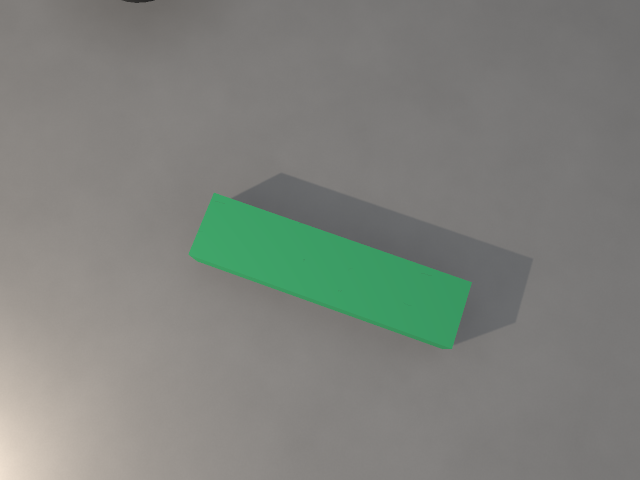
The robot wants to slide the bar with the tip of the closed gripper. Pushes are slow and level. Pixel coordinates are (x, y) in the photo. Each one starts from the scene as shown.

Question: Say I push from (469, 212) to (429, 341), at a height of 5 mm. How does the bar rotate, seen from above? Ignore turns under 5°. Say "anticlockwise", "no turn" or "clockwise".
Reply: clockwise

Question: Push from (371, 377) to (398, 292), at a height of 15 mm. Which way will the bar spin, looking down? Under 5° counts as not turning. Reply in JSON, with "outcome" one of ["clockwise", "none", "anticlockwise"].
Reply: {"outcome": "anticlockwise"}

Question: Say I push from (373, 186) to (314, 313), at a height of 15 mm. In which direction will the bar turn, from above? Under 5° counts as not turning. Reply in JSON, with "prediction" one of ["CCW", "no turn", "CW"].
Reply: {"prediction": "CW"}

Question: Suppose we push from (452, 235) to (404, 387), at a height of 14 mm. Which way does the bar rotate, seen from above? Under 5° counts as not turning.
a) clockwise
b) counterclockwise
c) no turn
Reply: a

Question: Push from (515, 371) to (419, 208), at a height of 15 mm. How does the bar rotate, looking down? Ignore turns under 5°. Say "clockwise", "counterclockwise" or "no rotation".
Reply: counterclockwise

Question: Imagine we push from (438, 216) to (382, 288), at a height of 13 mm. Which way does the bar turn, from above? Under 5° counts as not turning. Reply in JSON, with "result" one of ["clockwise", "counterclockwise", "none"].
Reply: {"result": "clockwise"}
